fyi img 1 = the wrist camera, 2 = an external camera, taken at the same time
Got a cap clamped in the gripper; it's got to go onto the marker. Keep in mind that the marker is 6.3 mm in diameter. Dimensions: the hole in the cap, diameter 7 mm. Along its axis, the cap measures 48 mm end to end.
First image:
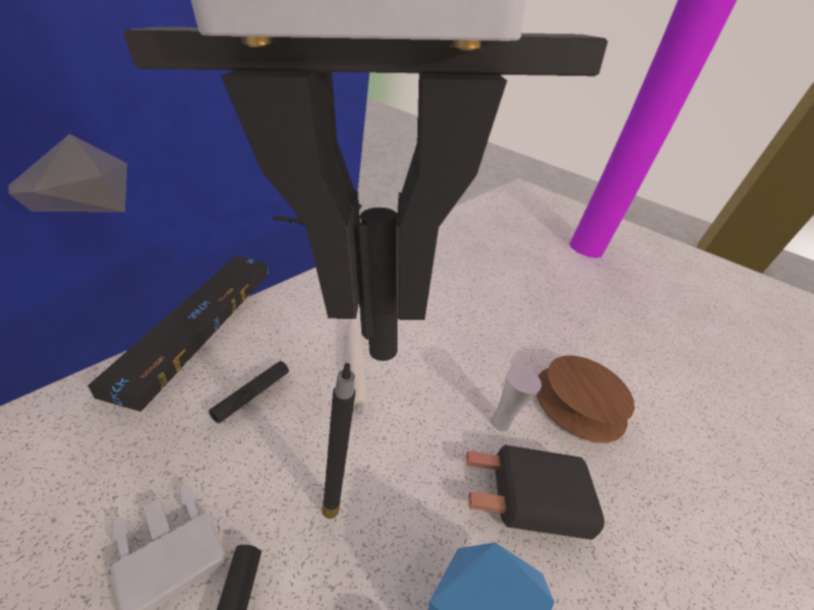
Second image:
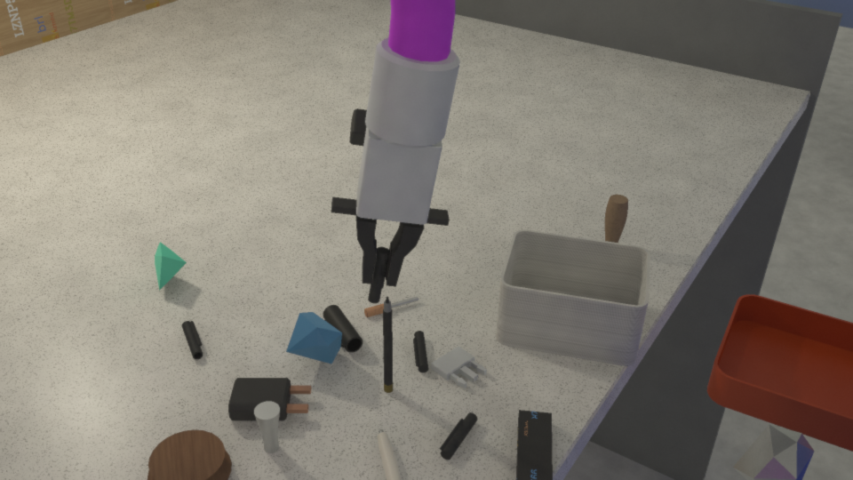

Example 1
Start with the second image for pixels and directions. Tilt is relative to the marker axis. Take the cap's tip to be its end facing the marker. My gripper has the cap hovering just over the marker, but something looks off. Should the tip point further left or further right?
Further right.
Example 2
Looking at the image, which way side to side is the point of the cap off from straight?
Left
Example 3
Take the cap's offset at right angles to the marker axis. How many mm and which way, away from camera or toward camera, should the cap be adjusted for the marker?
6.1 mm away from the camera.
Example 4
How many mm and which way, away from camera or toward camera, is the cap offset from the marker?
6.1 mm toward the camera.
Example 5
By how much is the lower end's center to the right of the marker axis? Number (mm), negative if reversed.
-10.7
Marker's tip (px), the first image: (347, 365)
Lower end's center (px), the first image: (383, 351)
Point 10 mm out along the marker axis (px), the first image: (349, 342)
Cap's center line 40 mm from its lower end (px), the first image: (379, 242)
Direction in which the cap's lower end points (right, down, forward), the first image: [-0.01, 0.79, 0.61]
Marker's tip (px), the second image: (387, 297)
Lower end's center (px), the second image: (373, 300)
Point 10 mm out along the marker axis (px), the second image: (387, 287)
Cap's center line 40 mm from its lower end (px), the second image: (381, 258)
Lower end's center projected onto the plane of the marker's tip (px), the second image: (373, 302)
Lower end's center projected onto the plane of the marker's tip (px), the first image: (382, 355)
